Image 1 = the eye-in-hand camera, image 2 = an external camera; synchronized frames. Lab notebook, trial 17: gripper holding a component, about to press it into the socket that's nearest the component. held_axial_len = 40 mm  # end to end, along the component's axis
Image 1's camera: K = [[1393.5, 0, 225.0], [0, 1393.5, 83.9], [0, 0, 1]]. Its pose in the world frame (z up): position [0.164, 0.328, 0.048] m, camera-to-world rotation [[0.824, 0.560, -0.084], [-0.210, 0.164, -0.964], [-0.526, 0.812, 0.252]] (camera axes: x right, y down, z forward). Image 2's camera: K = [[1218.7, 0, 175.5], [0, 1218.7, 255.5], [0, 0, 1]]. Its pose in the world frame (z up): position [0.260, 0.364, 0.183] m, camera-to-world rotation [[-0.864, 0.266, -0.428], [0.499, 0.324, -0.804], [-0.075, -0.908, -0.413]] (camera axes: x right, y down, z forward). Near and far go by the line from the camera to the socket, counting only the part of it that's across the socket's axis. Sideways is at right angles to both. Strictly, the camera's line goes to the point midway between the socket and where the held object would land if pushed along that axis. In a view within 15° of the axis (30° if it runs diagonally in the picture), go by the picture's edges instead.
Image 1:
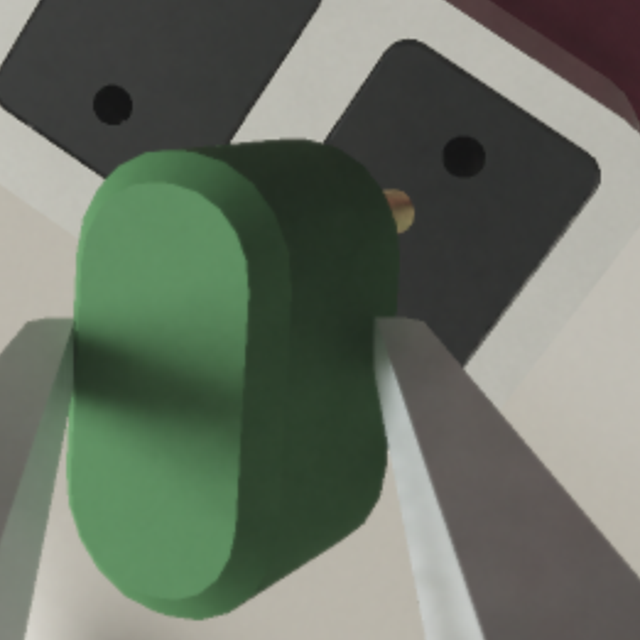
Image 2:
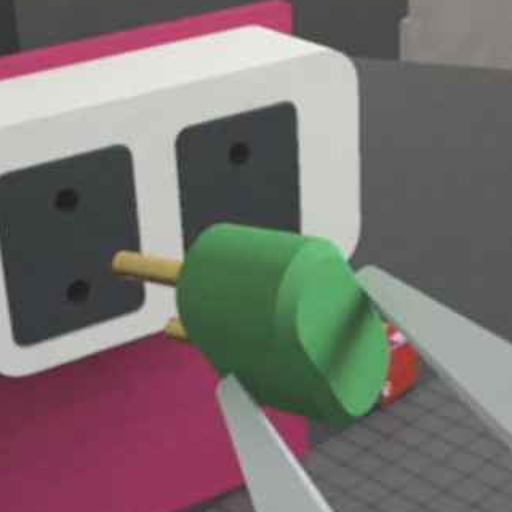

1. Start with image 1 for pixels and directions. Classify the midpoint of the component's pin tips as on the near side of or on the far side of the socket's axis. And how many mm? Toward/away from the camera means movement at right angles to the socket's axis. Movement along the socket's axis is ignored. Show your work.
Image 1: tip at (389,307), socket at (418,221)
Image 2: tip at (146,297), socket at (72,247)
Let g be the gap along the axis, d the offset away from image 1's camera, and s the offset to the right in image 1
s ≈ -0.3 mm
In image 1 it looks 8.8 mm out along the axis: 0.27 g + 0.96 d = 8.8
In image 2 it looks 15.0 mm out along the axis: 0.53 g - 0.77 d - 0.34 s = 15.0
Solving: g = 29.4 mm, d = 0.9 mm
So: 0.9 mm to the far side
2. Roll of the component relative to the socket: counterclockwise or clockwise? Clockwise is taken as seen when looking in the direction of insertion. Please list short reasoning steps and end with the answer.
Across its tip, its midline runs from (382,424) to (397,189)
Matched to the socket, that would run from (328,394) to (454,215)
So it's rolled about 32° counterclockwise
So: Counterclockwise
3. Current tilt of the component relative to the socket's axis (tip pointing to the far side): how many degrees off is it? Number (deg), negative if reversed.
2
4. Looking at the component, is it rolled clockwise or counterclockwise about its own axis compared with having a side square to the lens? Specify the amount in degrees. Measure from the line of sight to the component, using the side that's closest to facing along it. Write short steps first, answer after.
Across its tip, its midline runs from (382,424) to (397,189)
Square to the camera, that would run from (432,422) to (348,196)
So it's rolled about 27° clockwise
So: 27° clockwise
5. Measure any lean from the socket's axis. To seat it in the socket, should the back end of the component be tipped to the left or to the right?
right
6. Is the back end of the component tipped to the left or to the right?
left
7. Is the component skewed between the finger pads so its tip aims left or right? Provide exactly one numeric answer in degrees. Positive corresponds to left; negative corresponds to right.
-32
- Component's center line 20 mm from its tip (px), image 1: (288,343)
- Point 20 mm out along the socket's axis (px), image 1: (403,271)
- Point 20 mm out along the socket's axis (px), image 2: (121,283)
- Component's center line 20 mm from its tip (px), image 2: (240,316)
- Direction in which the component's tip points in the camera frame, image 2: [-0.77, -0.13, 0.63]
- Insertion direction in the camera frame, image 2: [-0.50, -0.32, 0.80]
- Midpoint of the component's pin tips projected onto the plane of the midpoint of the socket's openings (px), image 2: (71,242)
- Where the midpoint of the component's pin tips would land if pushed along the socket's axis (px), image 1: (413,228)
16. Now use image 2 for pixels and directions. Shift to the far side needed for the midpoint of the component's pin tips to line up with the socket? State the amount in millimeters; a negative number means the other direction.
0.8
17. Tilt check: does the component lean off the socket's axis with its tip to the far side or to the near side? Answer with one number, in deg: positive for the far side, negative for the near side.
-11
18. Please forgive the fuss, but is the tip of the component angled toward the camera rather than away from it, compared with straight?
Yes
